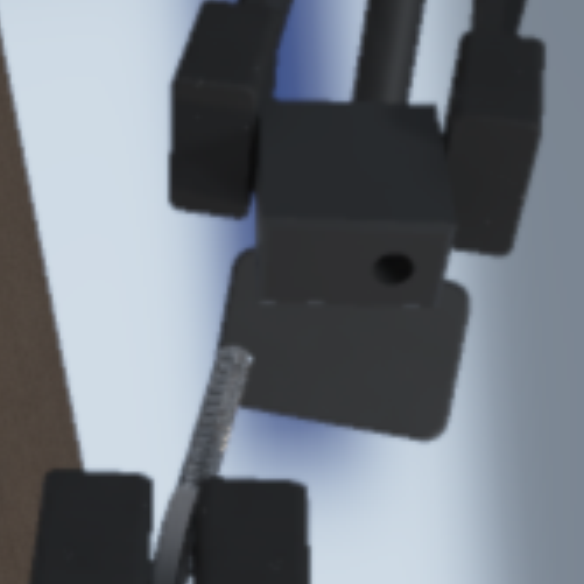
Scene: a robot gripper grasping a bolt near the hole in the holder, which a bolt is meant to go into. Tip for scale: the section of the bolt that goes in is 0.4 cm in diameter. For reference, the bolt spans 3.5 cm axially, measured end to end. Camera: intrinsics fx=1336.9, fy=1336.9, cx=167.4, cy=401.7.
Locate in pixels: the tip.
(233, 357)
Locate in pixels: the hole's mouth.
(393, 269)
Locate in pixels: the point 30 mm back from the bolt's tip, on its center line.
(170, 569)
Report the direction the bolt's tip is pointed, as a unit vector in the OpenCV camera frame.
[0.24, -0.70, 0.67]
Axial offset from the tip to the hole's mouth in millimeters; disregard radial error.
8 mm
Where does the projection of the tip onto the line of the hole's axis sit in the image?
(398, 319)
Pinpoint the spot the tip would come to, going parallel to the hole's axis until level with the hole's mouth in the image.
(234, 307)
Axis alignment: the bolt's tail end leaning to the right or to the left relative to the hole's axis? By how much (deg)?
Left, 11°
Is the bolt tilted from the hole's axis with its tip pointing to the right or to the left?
Right
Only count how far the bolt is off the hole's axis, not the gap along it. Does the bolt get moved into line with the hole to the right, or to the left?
right
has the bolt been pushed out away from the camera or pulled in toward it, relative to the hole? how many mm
pushed out away from the camera, 5 mm
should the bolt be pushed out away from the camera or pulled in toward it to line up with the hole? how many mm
pulled in toward the camera, 5 mm
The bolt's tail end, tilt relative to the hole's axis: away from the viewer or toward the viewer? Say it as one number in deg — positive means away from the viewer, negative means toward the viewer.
-1
